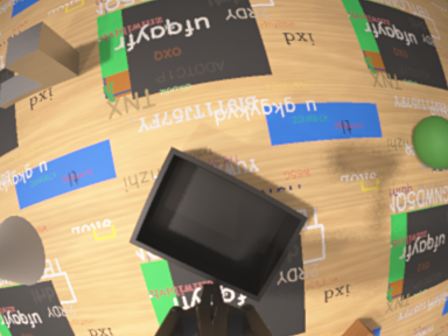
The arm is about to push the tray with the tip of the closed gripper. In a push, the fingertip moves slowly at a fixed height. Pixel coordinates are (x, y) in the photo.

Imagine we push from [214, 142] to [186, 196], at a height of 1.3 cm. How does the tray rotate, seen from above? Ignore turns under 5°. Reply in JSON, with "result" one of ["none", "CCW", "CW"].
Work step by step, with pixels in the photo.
In the photo, it goes mostly down.
The center of mass is at [217, 223].
The push's line passes left of the center of mass.
Pushing down, left of the center of mass, turns it counterclockwise.
Answer: {"result": "CCW"}
